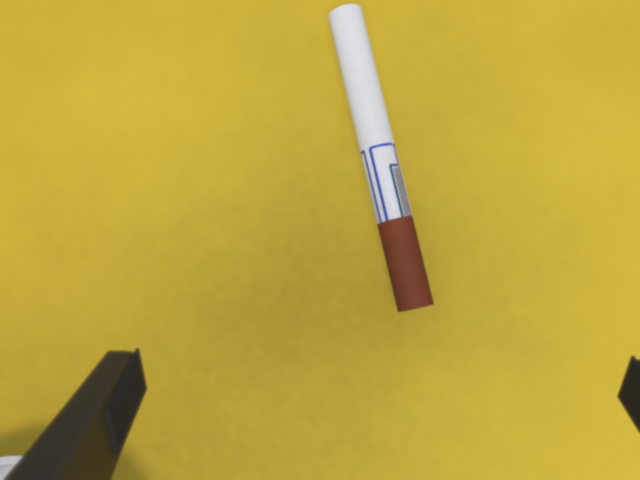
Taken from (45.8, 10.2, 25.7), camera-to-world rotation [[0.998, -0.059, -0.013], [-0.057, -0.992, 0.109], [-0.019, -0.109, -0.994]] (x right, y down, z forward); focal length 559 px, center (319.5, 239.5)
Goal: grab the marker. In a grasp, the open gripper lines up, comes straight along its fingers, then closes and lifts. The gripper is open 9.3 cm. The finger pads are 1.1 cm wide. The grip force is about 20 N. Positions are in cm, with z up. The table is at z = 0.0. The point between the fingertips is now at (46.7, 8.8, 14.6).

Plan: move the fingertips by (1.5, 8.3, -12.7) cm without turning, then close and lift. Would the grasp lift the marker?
No.
